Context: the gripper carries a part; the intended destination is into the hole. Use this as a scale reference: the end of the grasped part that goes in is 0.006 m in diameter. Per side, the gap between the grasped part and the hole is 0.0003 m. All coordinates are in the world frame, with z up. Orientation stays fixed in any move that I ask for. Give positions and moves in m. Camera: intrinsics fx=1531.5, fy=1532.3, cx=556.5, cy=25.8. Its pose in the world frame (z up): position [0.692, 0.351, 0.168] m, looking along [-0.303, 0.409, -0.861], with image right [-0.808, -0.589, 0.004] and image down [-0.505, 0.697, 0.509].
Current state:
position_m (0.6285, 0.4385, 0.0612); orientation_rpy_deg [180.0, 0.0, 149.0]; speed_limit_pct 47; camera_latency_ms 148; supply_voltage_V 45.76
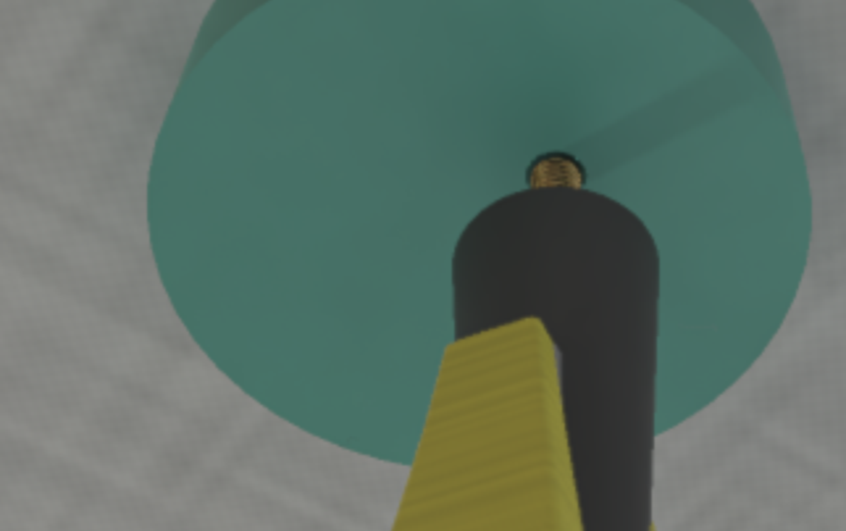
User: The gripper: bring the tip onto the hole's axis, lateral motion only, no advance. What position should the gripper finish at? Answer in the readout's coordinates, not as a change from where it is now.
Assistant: (0.6285, 0.4384, 0.0612)
